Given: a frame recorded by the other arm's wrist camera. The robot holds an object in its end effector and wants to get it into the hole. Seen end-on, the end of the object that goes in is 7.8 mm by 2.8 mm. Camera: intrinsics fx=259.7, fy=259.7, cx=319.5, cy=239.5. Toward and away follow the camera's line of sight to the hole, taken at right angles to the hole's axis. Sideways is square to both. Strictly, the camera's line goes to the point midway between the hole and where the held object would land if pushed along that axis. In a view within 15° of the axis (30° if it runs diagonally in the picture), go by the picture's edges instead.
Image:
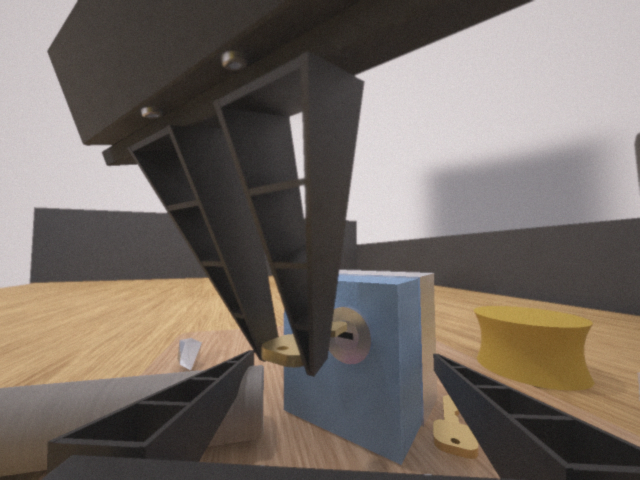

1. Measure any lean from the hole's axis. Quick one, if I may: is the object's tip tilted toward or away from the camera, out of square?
Away
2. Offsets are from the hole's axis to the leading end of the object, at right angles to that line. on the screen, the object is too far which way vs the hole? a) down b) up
b
